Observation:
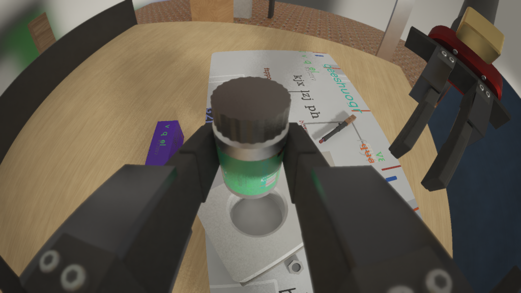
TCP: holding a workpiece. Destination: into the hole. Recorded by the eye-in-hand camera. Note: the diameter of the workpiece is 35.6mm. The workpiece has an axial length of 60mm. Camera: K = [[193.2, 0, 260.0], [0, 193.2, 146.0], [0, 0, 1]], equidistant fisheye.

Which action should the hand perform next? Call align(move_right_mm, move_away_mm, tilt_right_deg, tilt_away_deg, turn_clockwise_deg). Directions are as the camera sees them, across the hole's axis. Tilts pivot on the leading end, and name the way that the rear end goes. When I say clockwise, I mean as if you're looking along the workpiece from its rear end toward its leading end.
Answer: align(2.9, -11.2, -2, -1, 0)
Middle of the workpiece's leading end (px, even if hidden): (250, 175)
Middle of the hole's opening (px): (257, 207)
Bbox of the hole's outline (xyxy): [228, 183, 285, 234]
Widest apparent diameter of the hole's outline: 56 px
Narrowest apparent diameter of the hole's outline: 51 px
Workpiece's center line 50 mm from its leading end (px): (250, 114)
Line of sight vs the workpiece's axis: 33°
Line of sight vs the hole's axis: 23°
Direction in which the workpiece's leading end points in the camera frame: [-0.04, 0.67, 0.74]
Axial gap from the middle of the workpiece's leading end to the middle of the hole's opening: 27 mm
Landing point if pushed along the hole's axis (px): (252, 194)
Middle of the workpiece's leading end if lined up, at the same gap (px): (256, 190)
